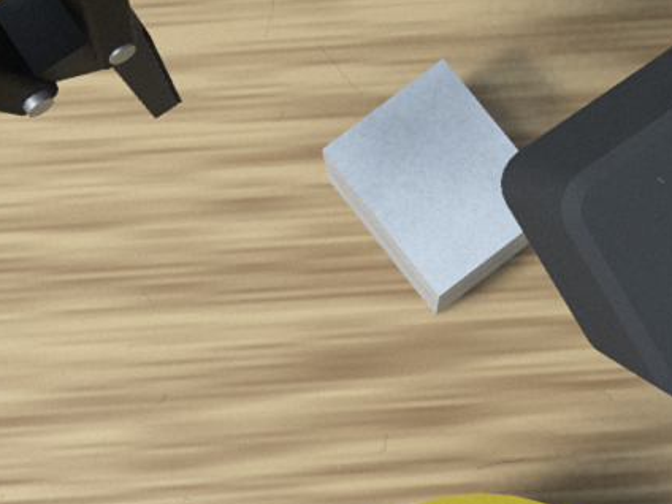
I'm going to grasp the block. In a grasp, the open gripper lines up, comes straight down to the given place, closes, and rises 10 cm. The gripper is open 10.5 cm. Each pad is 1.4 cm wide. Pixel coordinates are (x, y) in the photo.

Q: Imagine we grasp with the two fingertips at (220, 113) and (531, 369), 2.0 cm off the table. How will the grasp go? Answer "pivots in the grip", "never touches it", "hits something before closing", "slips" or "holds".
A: slips
